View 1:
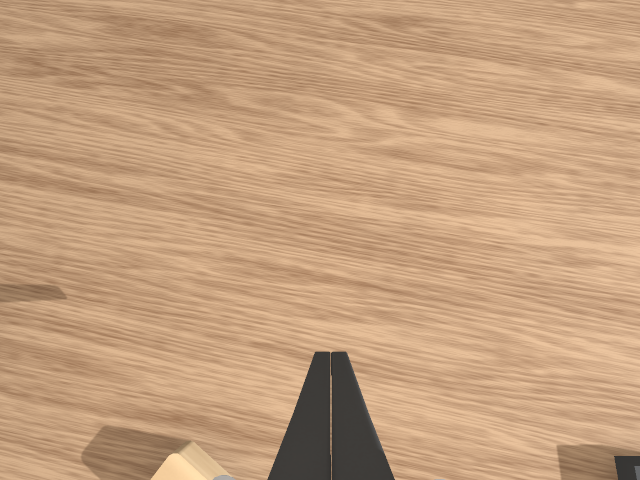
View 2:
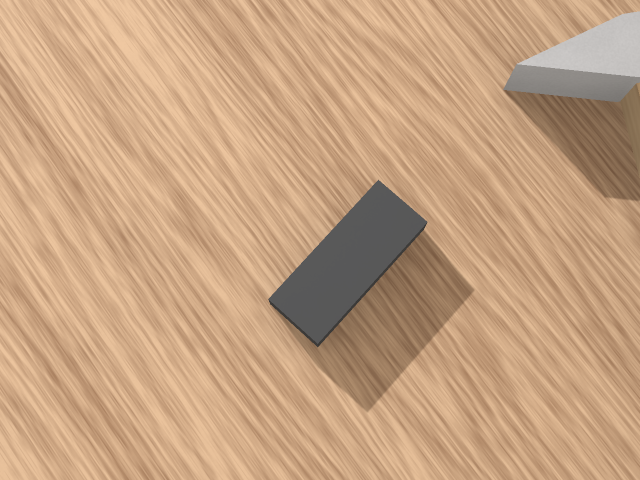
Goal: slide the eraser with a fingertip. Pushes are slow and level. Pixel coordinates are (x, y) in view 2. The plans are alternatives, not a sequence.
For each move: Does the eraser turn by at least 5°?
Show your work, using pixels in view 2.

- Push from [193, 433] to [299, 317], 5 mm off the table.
Center of mass: [348, 263]
The line of the push goes through the center of mass.
That leaves almost no lever to turn it.
Answer: No

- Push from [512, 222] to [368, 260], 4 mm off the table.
Center of mass: [348, 263]
The line of the push goes through the center of mass.
The fingertip meets that side 57° from head-on, so it slides along it, and the force ends up right of the center of mass.
That turns it counterclockwise.
Answer: Yes

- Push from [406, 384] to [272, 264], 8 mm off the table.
Center of mass: [348, 263]
Looking along the push, its line passes 17 mm left of the center of mass.
Pushing on the left turns it clockwise.
Answer: Yes

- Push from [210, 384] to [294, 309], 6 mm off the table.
Center of mass: [348, 263]
The line of the push goes through the center of mass.
That leaves almost no lever to turn it.
Answer: No

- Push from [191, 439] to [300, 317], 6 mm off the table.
Center of mass: [348, 263]
The line of the push goes through the center of mass.
That leaves almost no lever to turn it.
Answer: No

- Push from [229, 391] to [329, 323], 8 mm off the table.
Center of mass: [348, 263]
Looking along the push, its line passes 13 mm right of the center of mass.
Pushing on the right turns it counterclockwise.
Answer: Yes
